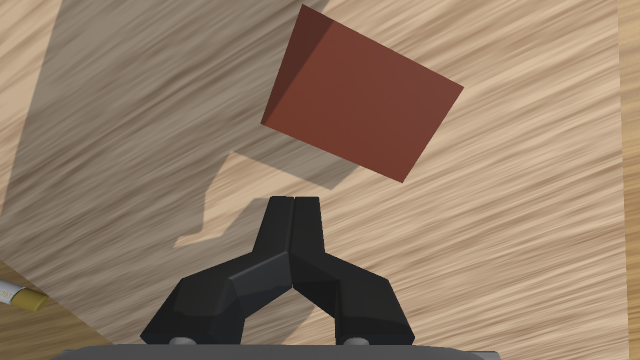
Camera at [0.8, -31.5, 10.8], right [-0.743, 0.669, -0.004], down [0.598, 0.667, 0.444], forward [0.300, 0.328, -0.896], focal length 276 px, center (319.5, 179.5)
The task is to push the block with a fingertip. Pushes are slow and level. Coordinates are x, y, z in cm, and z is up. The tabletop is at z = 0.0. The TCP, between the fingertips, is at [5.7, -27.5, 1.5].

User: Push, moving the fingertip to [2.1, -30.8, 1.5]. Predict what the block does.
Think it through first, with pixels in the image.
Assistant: The push goes from [295, 216] to [305, 91].
In the image, it goes mostly up.
The center of mass is at [352, 95].
The push's line passes left of the center of mass.
Pushing up, left of the center of mass, turns it clockwise.
Answer: It slides, and turns clockwise by about 40° (seen from above).
